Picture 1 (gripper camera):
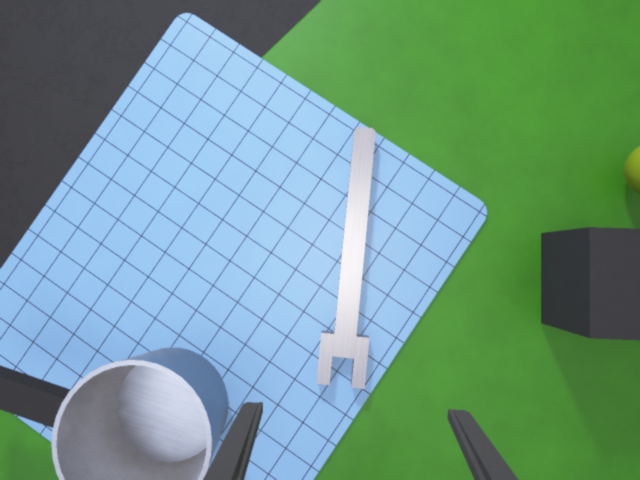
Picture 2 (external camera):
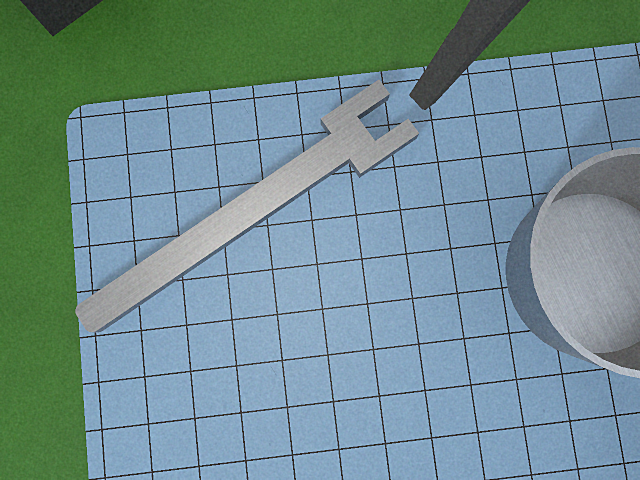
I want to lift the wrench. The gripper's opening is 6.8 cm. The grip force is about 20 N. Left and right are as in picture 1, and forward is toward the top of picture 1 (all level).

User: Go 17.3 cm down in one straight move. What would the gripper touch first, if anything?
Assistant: Nothing
